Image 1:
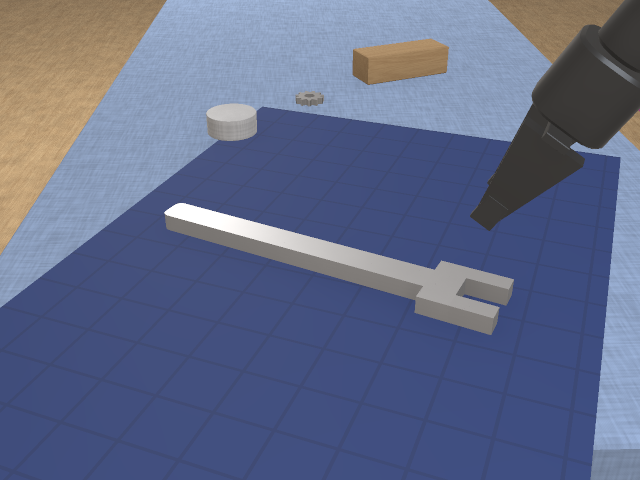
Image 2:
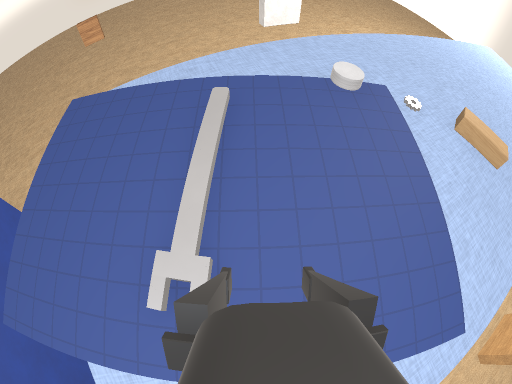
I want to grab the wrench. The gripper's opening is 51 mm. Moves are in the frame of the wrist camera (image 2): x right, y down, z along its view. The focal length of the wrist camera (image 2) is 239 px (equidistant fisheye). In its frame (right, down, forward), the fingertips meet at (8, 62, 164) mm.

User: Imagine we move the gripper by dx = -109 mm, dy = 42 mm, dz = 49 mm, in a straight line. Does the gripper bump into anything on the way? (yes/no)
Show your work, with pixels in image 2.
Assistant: Path of the gripper's tip: (267, 278) to (156, 294)
Height above the table: 41 mm to -23 mm
After 63 mm, a finger hits the wrench at (165, 279).
Answer: yes

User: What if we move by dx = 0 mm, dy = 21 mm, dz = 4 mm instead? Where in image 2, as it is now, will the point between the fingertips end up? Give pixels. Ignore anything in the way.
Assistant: (266, 301)

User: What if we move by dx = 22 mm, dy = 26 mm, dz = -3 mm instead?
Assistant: (297, 311)

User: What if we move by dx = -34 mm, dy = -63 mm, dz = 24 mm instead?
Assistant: (222, 191)

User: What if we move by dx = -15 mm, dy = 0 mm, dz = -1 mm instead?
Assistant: (246, 279)

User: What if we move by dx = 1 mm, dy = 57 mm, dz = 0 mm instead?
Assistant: (267, 341)

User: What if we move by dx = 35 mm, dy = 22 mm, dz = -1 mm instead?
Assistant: (313, 303)
